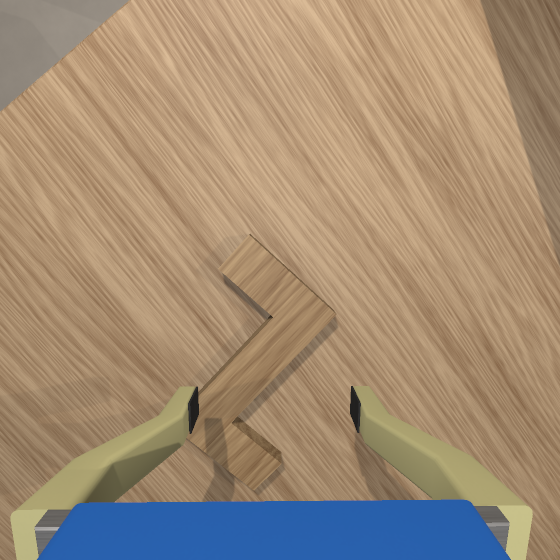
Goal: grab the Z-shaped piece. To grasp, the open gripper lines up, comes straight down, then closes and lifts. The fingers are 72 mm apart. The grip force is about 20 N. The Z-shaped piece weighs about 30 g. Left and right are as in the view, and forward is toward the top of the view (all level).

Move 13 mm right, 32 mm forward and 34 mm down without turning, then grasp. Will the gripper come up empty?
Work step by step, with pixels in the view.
Open fingertips: [232, 315] and [361, 315]
Their height above the table: 7 mm
Way in: clear.
The fingers overlap it by 3 mm from their tips.
Width at the pads: 42 mm
Once gripped, the pads press on it about 20° from head-on.
Weight: about 30 g
Center of mass: [252, 367], 41 mm horizontally from the middle of where it's gripped
The pads can hold that.
Answer: No.

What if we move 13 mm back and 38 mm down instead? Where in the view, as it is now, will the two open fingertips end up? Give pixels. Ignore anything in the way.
[214, 386] and [335, 386]

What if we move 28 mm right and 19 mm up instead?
[256, 423] and [426, 422]

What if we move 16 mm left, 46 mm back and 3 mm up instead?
[167, 490] and [314, 489]
